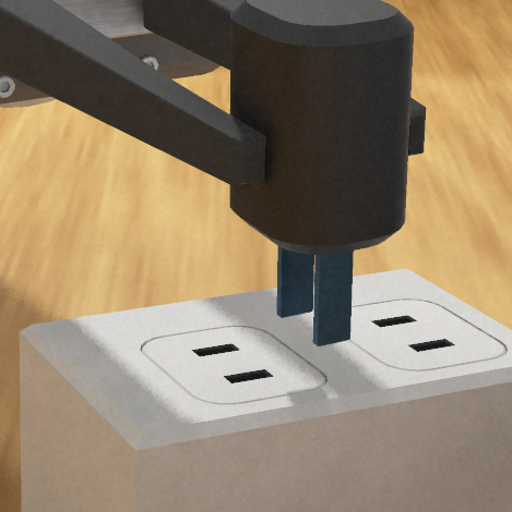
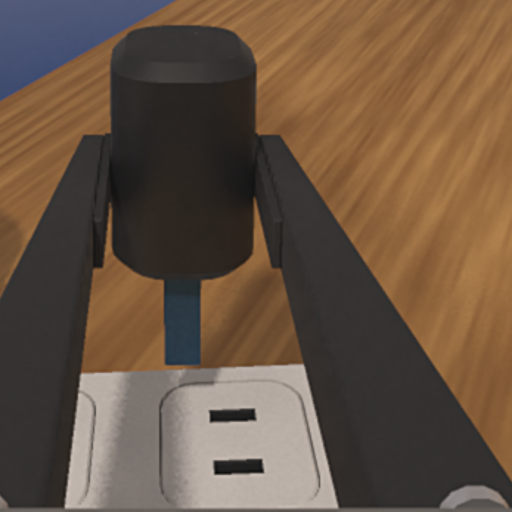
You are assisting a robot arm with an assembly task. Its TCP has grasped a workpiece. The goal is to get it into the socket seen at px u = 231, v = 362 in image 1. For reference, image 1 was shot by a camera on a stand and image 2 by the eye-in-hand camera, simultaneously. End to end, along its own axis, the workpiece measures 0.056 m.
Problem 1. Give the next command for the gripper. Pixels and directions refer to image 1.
Tilt the workpiece's top 3 deg farther from the camera, pivoting on its tip. Shift the workpiece 13.7 mm left and 7.2 mm farther from the camera. Then push it straight in.
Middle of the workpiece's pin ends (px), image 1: (312, 328)
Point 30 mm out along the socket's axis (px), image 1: (237, 201)
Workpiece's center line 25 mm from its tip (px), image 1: (316, 190)
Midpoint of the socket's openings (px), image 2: (235, 440)
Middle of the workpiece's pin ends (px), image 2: (181, 343)
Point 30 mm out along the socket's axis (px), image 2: (229, 279)
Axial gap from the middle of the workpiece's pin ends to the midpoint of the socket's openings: 10.2 mm
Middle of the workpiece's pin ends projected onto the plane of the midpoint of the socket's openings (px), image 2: (183, 393)
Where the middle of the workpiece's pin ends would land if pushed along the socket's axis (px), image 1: (310, 383)
